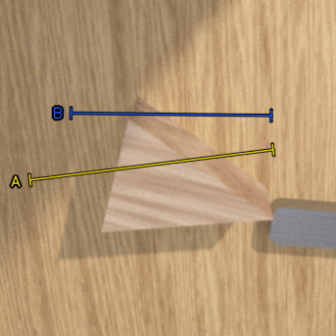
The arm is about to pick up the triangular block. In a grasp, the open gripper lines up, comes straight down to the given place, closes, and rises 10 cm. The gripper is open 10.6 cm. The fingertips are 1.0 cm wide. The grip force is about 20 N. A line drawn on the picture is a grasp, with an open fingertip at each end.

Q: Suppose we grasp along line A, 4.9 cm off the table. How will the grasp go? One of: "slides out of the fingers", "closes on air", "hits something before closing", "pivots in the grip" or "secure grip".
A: closes on air
